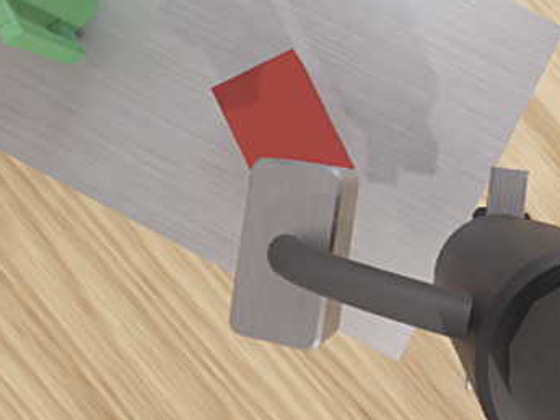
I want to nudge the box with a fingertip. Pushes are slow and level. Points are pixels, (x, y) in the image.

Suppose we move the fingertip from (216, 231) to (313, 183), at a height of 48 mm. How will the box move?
It slides, and turns counterclockwise by about 40° (seen from above).

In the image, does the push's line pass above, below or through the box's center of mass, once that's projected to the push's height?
Below it

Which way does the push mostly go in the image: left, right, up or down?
right
